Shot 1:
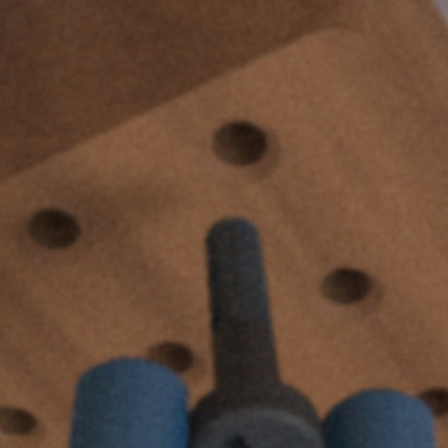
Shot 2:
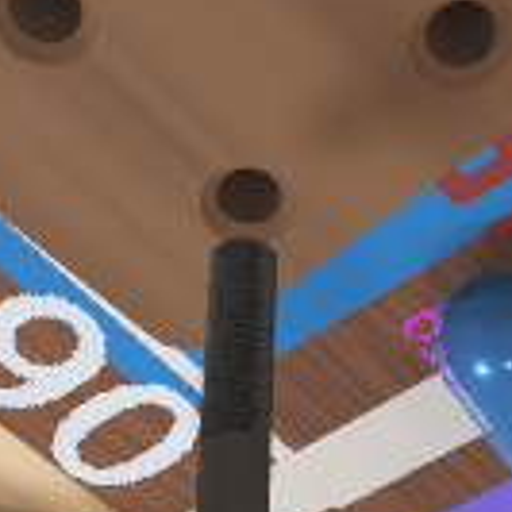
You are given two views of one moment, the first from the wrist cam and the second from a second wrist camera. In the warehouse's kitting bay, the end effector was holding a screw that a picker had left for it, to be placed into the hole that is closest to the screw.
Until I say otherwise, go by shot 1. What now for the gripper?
Tilt the screw's back end 3° left and 13° farther from the camera, pivoting on its tip. Move the screw 0.6 mm right and 2.5 mm closer to the camera. Then push it straight in.
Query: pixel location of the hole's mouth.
[239, 152]
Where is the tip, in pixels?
[233, 240]
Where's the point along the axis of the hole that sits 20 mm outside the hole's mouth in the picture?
[238, 279]
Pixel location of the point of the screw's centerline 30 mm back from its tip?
[250, 410]
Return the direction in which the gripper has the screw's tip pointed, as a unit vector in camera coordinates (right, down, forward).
[-0.13, -0.37, 0.92]
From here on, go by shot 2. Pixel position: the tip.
[244, 257]
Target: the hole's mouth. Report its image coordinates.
[248, 205]
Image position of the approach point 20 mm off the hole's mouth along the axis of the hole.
[239, 344]
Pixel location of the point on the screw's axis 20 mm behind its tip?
[235, 453]
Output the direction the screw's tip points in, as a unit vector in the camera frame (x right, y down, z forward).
[0.01, -0.88, 0.48]
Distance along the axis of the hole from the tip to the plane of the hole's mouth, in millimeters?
11.5 mm
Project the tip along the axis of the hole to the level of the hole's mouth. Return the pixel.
[248, 181]
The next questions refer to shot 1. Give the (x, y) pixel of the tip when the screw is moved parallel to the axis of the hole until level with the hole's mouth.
[233, 170]
